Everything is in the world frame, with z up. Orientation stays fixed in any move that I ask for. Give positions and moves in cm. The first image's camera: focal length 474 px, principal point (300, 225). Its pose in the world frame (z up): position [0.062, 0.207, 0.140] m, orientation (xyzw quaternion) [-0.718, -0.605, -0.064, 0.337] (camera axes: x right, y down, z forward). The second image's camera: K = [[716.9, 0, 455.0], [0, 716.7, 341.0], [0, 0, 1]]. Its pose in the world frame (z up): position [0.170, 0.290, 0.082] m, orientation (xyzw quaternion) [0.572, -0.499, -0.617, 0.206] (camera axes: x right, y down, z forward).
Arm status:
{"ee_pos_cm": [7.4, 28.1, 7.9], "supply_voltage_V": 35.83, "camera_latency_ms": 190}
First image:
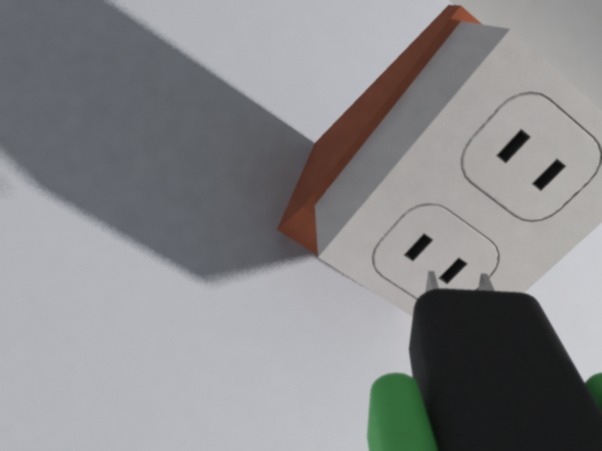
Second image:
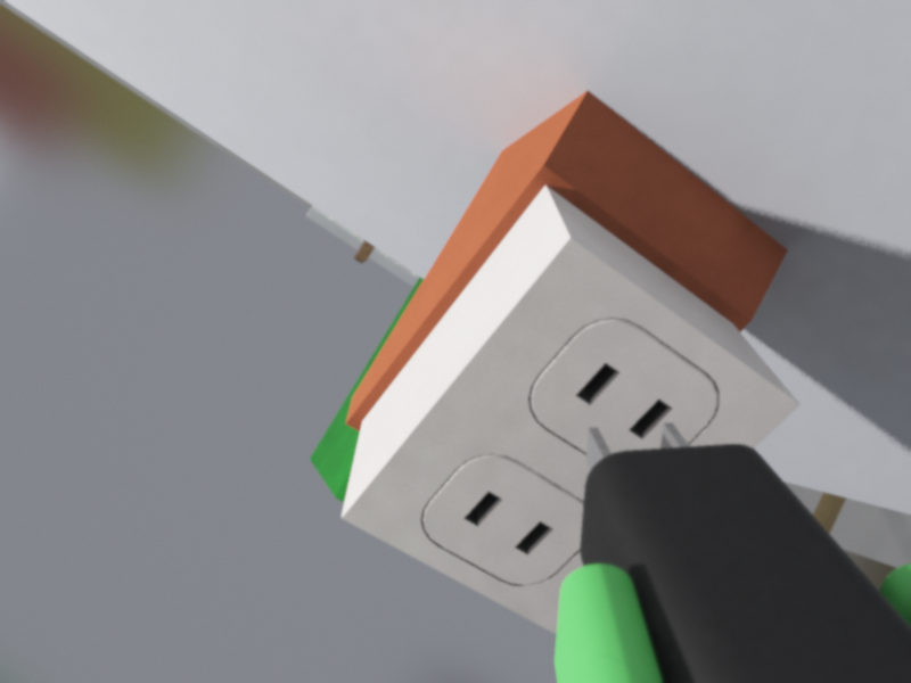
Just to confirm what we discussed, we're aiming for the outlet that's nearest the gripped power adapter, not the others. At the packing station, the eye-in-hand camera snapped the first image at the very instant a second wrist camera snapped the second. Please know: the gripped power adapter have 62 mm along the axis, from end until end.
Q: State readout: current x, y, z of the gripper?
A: [7.4, 28.1, 7.9]
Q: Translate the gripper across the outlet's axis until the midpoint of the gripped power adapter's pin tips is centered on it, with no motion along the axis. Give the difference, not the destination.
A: [0.0, -0.1, -0.1]
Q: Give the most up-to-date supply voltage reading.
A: 35.83 V
